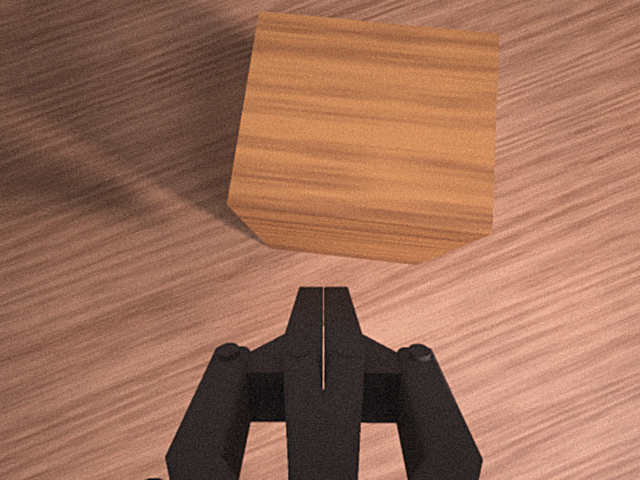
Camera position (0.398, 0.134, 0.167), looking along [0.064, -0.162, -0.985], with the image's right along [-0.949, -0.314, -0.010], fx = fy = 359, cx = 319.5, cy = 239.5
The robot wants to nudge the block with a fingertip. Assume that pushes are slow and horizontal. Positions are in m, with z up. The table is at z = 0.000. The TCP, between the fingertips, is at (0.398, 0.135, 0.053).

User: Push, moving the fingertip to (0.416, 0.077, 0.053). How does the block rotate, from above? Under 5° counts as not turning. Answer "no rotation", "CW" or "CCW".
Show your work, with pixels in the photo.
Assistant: The push goes from (323, 305) to (325, 123).
In the photo, it goes mostly up.
The center of mass is at (356, 167). Projected to the push's height, it's at (360, 151).
The push's line passes left of the center of mass.
Pushing up, left of the center of mass, turns it clockwise.
Answer: CW
